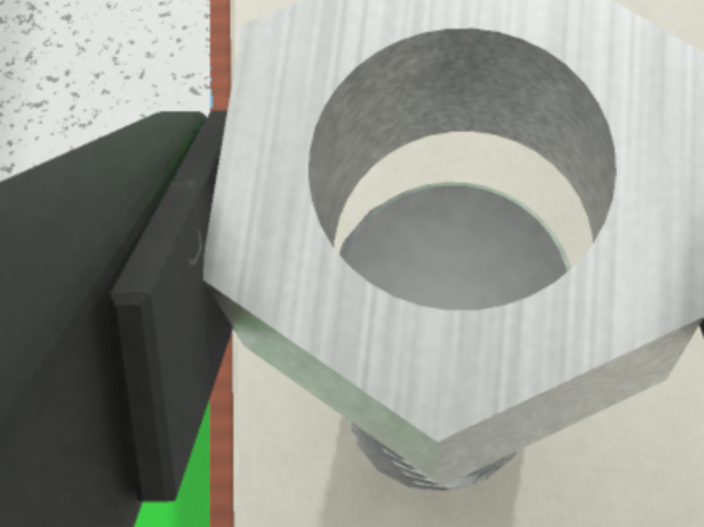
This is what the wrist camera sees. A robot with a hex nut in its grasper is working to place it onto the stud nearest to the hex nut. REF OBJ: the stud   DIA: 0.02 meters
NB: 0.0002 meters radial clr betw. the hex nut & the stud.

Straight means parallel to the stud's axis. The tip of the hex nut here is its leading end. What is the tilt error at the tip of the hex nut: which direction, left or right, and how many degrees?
Right, 3.3°

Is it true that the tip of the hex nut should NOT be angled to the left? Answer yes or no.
no

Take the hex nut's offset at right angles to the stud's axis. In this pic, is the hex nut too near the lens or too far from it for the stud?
Too far

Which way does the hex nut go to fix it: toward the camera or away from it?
Toward the camera, 3.2 mm.
